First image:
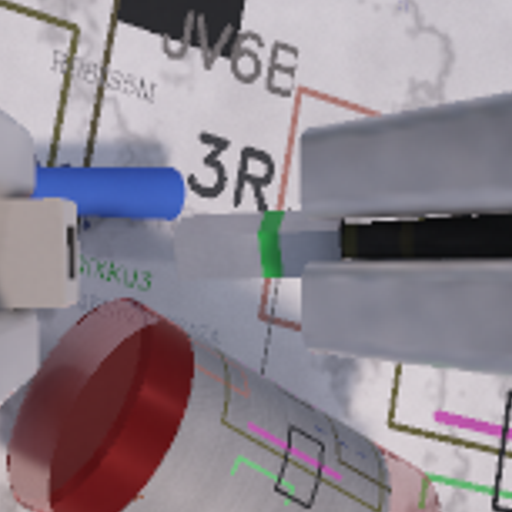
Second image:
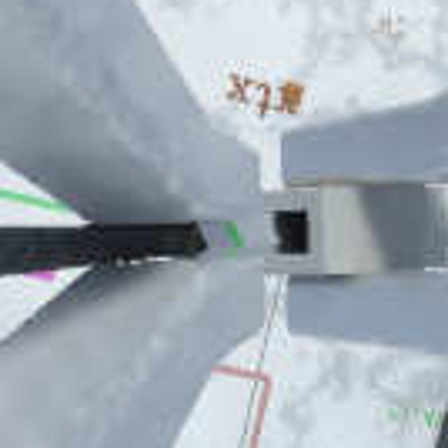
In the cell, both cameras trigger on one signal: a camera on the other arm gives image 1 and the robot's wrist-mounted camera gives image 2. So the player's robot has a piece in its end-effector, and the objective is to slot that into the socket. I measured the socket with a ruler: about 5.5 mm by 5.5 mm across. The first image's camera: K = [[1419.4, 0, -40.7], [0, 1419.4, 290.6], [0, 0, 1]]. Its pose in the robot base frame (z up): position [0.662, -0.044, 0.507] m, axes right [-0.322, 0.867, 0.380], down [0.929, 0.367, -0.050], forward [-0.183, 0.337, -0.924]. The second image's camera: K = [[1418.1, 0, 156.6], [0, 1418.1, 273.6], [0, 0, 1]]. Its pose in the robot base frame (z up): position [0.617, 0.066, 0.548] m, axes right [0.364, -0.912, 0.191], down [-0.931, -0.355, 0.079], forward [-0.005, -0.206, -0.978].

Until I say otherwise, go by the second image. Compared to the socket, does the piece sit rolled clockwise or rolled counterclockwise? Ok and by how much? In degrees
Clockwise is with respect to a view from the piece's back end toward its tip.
counterclockwise, 26.6°
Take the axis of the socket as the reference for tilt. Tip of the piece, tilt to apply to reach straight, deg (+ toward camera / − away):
10.0°
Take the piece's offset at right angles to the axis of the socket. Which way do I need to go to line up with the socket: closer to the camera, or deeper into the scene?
Deeper into the scene.
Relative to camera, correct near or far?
Far
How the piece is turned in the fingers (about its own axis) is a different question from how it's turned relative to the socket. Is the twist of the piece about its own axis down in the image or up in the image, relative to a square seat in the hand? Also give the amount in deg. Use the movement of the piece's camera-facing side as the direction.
up, 26.7°
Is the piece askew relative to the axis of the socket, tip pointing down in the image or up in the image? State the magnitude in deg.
up, 0.9°
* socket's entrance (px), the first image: (71, 252)
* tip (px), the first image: (179, 248)
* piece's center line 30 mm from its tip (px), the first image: (499, 235)
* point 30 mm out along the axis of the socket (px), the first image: (369, 246)
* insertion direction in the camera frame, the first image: [-0.98, 0.02, 0.21]
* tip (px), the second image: (257, 234)
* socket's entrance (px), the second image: (291, 232)
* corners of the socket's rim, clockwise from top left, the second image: (274, 211), (307, 209), (309, 253), (275, 254)
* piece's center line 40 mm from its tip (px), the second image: (47, 248)
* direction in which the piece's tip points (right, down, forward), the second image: [0.56, -0.06, 0.82]
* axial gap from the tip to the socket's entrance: 11.4 mm
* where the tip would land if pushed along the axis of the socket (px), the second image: (316, 232)
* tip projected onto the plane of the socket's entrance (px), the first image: (66, 250)
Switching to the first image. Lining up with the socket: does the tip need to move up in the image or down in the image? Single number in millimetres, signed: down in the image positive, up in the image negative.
0.2
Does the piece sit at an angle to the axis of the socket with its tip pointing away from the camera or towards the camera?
away
